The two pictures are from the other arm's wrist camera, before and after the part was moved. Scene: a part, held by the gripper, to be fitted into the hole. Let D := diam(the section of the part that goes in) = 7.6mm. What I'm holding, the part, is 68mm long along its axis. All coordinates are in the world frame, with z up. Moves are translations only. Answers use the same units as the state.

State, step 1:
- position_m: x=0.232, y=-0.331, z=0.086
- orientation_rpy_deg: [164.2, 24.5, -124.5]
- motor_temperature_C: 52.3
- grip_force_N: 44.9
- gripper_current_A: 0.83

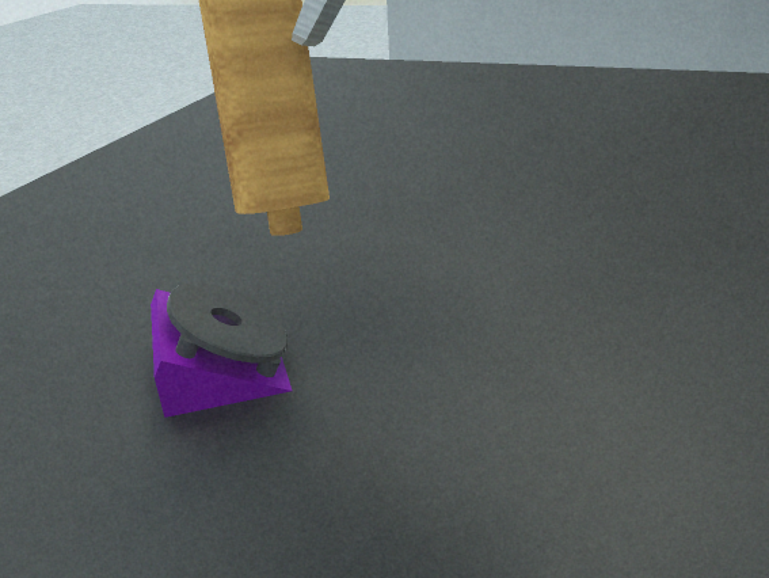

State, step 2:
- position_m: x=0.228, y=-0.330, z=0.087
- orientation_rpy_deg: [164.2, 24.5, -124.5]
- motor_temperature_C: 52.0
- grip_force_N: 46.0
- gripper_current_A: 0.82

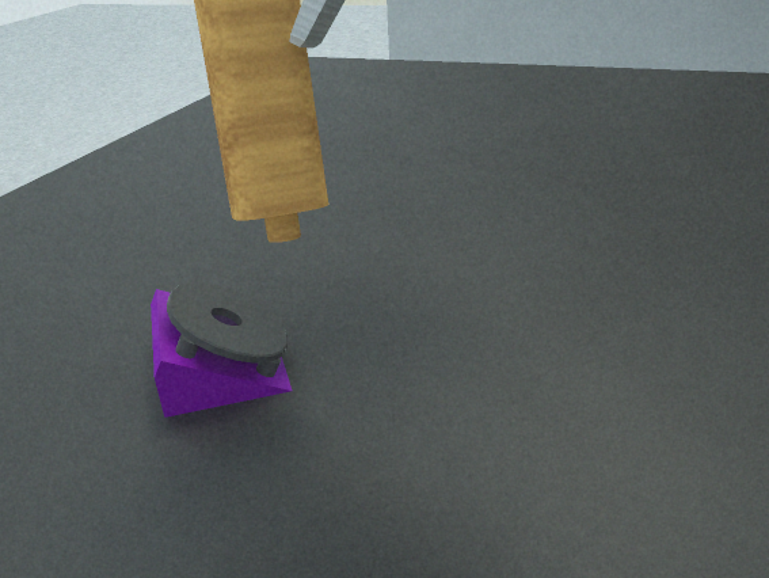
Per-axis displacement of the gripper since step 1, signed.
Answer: x=-0.004, y=0.001, z=0.001
